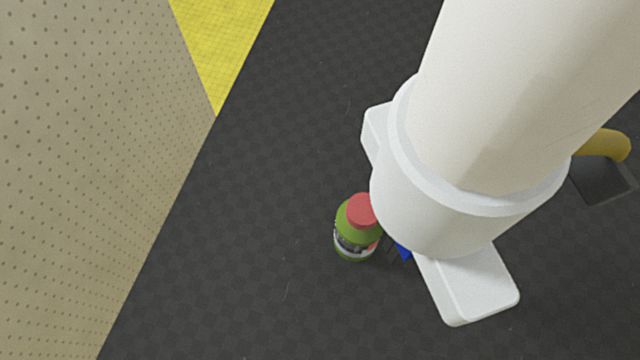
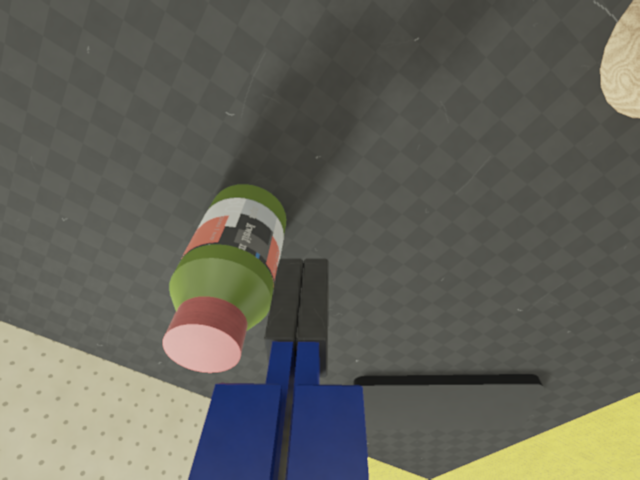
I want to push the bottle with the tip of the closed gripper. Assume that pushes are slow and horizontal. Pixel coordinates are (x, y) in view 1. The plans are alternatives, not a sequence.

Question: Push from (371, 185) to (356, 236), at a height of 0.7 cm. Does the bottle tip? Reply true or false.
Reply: false

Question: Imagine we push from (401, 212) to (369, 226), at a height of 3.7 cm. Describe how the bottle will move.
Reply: It slides along, and stays upright.
